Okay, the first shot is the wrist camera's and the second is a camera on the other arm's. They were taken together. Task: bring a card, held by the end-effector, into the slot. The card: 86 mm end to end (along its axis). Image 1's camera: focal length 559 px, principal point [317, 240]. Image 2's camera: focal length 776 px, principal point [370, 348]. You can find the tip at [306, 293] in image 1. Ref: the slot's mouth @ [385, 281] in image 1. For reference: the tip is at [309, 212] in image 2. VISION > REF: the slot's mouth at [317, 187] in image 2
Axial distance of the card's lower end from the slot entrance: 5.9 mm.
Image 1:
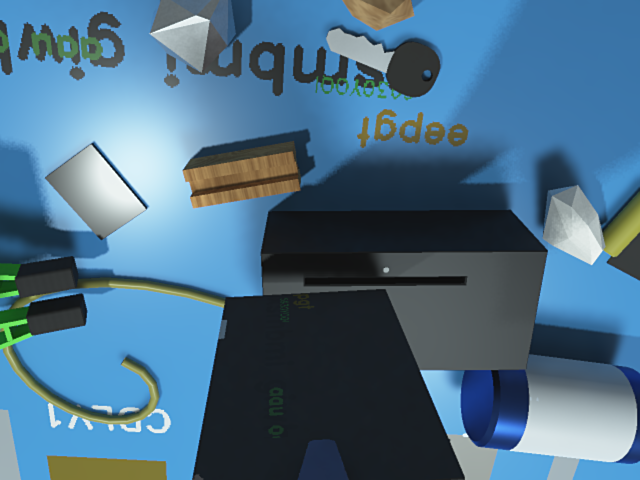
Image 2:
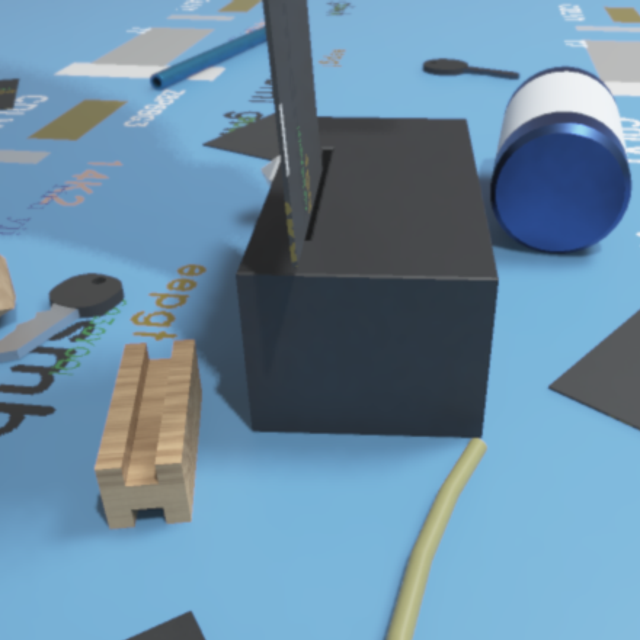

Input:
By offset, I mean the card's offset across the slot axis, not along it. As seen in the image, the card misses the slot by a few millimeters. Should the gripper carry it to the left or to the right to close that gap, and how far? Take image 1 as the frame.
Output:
To the right, 27.4 mm
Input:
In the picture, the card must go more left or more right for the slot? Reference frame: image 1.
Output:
More right
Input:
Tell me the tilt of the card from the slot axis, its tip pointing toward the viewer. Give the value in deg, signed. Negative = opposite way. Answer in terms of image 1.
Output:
-3
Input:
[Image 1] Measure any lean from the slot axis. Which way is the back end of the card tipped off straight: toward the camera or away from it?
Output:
The back end is tipped toward the camera.
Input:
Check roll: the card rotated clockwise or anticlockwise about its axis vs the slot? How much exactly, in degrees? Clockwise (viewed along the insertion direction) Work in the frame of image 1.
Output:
1 deg anticlockwise
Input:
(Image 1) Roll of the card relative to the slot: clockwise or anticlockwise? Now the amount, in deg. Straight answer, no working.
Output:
1 deg anticlockwise
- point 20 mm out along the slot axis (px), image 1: [393, 311]
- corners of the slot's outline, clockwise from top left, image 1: [305, 278], [465, 277], [464, 283], [305, 285]
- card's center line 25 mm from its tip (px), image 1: [310, 331]
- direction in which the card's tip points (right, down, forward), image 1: [-0.07, -0.35, 0.93]
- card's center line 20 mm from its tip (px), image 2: [299, 111]
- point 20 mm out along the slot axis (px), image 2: [313, 101]
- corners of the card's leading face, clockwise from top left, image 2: [317, 172], [321, 172], [298, 264], [293, 264]
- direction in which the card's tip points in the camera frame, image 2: [0.05, 0.86, 0.50]
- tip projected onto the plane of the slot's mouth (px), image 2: [310, 238]
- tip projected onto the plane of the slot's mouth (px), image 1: [306, 285]
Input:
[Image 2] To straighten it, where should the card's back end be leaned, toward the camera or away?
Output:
It should be leaned toward the camera.
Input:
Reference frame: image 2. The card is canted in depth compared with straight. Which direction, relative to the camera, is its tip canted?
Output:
Toward the camera
